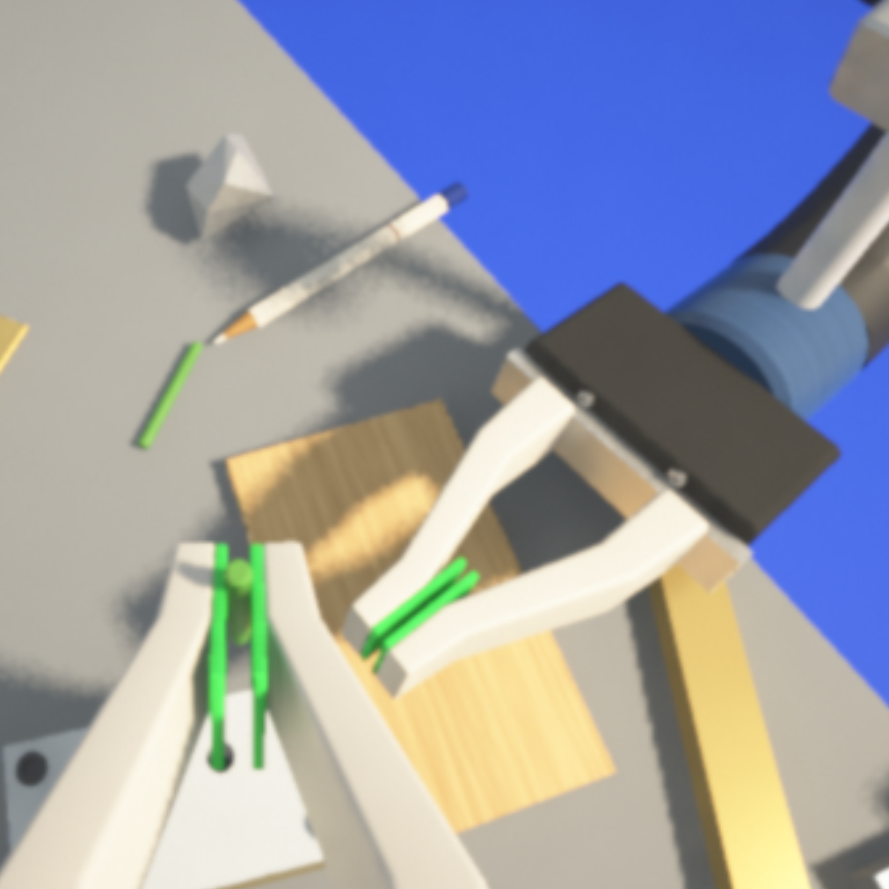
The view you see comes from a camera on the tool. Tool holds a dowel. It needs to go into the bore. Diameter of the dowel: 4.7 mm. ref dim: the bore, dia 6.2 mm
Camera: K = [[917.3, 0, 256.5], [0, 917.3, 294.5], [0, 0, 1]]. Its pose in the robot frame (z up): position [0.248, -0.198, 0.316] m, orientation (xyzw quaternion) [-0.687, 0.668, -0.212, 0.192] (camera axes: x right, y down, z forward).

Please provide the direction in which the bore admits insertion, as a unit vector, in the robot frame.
[0.00, 0.00, -1.00]
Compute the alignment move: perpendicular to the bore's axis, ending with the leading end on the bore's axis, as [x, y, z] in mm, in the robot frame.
[-23.3, 3.1, 0.0]
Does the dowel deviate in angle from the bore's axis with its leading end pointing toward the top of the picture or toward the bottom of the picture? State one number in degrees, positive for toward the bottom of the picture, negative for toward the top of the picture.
-1
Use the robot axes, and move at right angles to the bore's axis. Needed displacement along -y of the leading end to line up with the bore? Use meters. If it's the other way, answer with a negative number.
-0.0031
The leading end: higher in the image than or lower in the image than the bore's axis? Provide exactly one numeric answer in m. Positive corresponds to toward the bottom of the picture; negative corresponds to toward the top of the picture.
-0.0232
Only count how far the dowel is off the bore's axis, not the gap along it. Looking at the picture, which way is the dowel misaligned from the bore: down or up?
Up
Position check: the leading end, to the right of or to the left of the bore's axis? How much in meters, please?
right, 0.0035 m
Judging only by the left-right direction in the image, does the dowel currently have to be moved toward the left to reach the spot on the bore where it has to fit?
Yes
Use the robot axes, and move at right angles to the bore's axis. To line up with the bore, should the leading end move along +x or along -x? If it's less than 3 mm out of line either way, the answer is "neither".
-x
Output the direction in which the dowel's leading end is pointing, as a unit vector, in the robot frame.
[0.01, -0.02, -1.00]
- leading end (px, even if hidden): (239, 634)
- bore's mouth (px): (220, 756)
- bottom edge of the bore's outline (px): (220, 773)
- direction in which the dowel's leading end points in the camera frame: [-0.01, 0.54, 0.84]
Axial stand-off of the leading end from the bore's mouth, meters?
Hard to tell when looking along the axis: about 0.0030 to 0.0250 m. A look from the side would settle it.
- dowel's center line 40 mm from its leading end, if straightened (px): (243, 581)
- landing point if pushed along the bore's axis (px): (238, 640)
